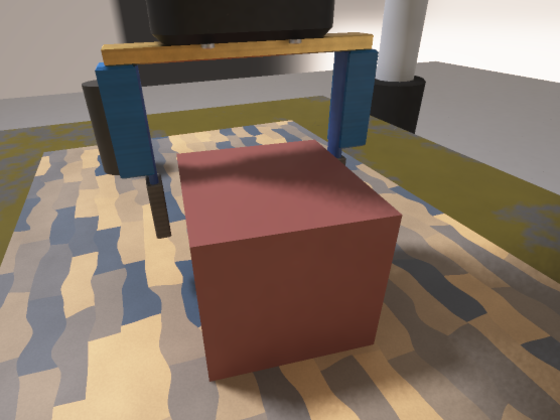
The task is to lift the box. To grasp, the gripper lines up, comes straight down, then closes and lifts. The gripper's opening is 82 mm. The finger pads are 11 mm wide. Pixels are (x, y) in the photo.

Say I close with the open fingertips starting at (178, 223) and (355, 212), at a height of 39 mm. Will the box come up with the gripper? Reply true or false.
true
